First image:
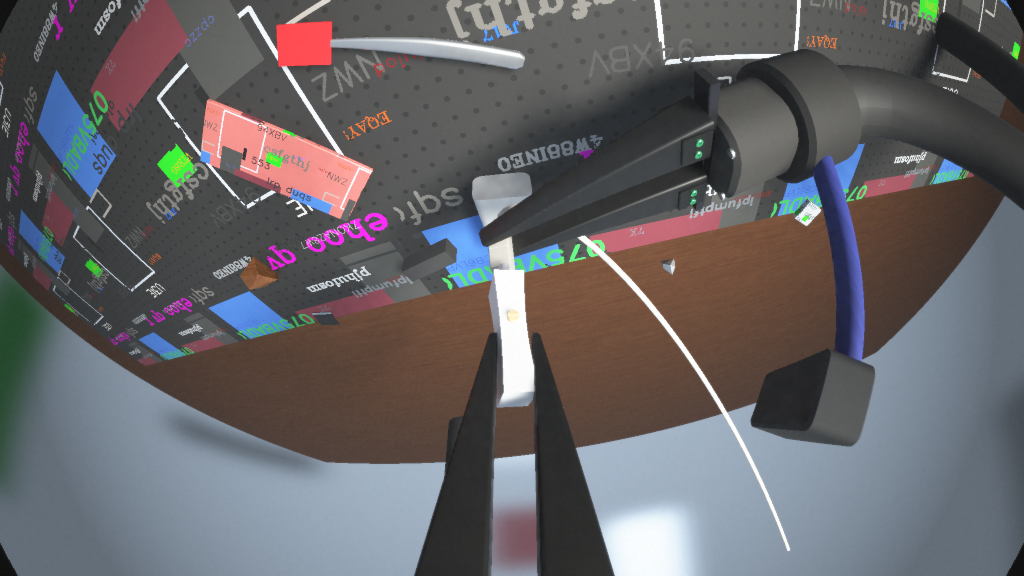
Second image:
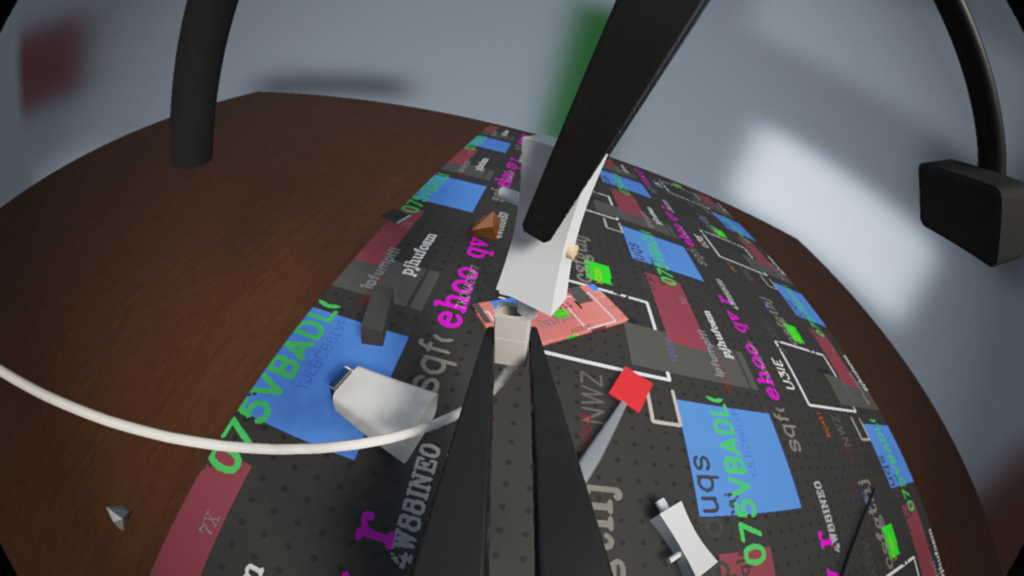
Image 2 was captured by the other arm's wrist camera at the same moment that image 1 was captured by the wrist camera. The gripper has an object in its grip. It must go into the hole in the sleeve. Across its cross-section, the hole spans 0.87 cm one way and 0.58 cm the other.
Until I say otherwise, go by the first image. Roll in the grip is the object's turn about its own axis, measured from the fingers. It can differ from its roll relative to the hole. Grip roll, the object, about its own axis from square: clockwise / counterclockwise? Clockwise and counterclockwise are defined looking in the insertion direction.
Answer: clockwise
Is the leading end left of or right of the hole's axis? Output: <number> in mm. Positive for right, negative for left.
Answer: 0.4
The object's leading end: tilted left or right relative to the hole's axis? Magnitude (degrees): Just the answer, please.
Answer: 0°
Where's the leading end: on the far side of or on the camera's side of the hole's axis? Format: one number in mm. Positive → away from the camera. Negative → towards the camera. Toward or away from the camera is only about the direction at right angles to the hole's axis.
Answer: -5.3
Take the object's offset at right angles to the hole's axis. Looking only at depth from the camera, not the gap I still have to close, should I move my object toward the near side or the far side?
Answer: Toward the far side.
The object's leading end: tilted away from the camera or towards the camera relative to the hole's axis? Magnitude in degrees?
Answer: 8° away
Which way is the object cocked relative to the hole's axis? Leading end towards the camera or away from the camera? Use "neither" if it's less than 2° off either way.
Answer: away
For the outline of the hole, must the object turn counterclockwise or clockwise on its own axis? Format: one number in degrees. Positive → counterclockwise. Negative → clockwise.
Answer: 21
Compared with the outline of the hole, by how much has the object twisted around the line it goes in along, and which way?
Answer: Clockwise, 21°.
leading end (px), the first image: (503, 267)
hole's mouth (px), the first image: (503, 272)
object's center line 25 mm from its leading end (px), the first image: (508, 315)
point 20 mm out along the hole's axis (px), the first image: (507, 311)
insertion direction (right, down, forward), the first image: [-0.10, -0.90, 0.42]
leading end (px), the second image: (526, 313)
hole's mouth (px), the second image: (513, 310)
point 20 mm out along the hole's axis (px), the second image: (515, 263)
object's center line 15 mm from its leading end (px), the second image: (534, 279)
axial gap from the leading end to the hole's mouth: 0.6 mm
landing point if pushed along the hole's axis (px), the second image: (526, 314)
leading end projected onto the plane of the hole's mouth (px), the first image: (503, 266)
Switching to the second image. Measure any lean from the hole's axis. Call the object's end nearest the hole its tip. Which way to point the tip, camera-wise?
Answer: Toward the camera.
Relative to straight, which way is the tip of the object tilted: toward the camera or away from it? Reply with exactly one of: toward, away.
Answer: away
